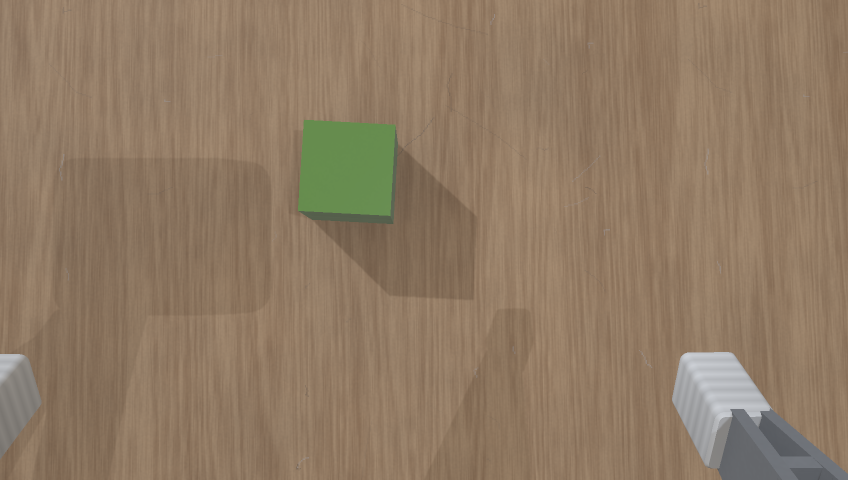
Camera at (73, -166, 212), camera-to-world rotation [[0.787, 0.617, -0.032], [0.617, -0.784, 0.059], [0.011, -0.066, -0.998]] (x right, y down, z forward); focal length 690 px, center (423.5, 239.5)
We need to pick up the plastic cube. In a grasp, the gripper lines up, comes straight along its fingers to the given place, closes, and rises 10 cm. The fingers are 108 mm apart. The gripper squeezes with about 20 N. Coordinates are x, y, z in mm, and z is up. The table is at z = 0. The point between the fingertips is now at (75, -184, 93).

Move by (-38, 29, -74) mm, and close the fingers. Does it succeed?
Yes
